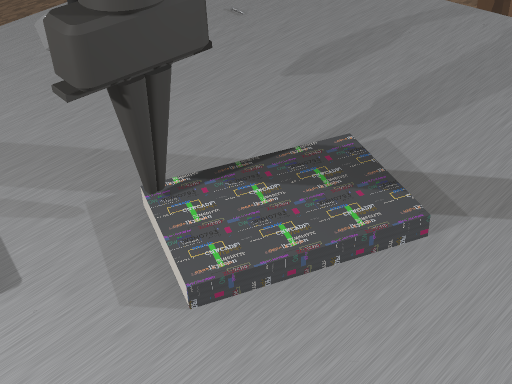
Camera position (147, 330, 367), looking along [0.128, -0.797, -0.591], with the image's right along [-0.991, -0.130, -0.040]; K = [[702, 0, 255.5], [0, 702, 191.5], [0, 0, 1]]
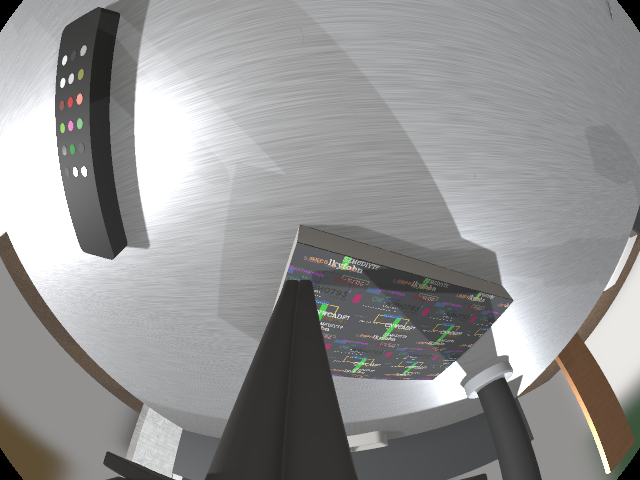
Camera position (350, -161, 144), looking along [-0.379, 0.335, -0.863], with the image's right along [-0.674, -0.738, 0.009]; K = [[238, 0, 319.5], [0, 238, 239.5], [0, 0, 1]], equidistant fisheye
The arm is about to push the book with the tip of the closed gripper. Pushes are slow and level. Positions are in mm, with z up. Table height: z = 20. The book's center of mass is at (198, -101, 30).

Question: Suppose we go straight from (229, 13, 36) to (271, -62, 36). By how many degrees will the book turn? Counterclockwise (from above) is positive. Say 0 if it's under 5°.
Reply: -27

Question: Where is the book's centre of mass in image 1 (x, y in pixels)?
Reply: (279, 210)
